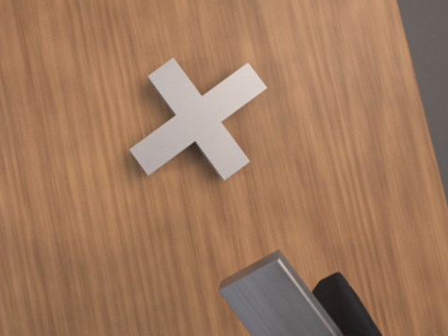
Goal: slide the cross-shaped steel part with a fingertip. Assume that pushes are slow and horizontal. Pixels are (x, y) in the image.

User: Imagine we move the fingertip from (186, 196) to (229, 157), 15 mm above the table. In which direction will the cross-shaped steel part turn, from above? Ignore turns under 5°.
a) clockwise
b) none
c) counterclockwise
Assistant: c
